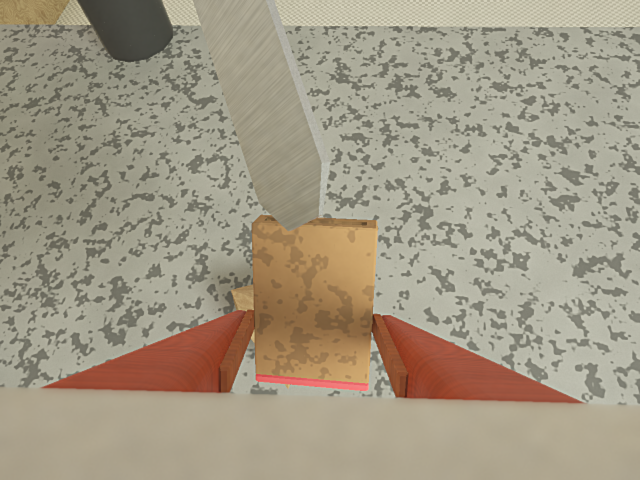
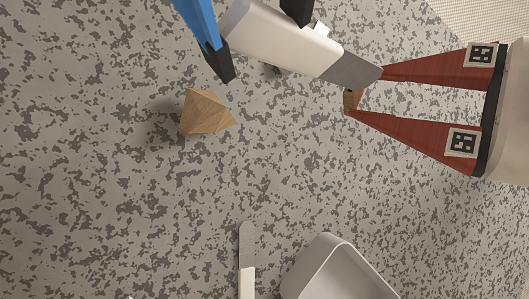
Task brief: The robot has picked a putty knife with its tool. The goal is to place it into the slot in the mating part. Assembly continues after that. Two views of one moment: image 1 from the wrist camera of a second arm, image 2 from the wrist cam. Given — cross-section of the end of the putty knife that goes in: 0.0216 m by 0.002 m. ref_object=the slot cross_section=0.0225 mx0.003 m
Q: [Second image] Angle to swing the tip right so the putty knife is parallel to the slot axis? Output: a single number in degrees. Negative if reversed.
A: -24

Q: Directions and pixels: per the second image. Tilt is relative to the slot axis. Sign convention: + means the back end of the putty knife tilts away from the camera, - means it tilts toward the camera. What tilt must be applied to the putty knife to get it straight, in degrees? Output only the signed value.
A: +17

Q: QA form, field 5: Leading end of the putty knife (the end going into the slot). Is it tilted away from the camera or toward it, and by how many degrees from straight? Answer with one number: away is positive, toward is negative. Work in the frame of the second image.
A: 17°

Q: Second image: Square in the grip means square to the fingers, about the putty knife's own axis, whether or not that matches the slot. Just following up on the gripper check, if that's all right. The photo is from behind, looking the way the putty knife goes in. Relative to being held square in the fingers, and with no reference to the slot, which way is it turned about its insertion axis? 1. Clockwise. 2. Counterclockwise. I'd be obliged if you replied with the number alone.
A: 1

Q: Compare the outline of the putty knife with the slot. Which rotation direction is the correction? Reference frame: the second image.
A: Counterclockwise

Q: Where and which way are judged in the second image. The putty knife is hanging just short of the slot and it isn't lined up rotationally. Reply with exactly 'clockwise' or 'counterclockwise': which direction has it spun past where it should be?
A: clockwise

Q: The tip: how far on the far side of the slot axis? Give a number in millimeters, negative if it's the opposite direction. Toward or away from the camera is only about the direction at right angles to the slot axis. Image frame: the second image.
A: -4.2

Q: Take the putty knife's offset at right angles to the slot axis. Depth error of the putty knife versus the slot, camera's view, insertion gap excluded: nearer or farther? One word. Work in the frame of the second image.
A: nearer

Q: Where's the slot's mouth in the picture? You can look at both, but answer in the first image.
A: (315, 221)

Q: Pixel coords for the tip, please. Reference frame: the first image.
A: (304, 223)

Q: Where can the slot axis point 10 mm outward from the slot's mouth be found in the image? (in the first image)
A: (316, 176)

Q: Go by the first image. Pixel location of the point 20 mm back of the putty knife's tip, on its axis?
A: (272, 127)

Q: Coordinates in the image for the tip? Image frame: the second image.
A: (373, 81)

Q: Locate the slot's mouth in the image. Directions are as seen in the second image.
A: (355, 77)

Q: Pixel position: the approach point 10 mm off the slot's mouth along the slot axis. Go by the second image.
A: (355, 70)

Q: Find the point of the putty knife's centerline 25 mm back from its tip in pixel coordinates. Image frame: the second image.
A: (357, 74)

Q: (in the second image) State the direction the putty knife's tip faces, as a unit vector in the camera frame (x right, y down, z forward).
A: [0.64, 0.01, 0.77]

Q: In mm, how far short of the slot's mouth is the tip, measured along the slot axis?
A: 2.8 mm

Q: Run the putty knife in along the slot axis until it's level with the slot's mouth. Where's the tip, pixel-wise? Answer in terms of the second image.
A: (373, 83)

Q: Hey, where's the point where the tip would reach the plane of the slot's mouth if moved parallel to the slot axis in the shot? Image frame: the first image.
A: (304, 237)
